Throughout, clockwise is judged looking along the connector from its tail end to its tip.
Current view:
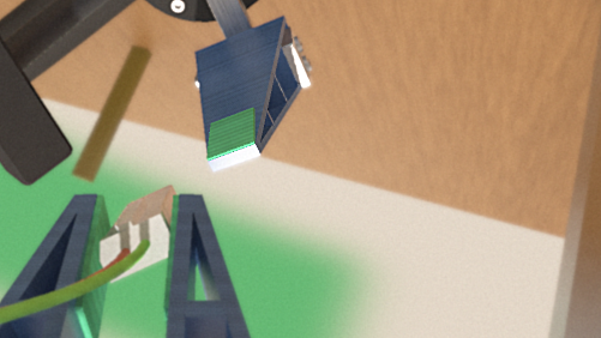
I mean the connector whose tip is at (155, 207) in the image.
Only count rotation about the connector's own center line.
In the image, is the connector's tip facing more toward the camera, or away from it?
Away
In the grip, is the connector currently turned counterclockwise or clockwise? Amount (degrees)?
Counterclockwise, 25°
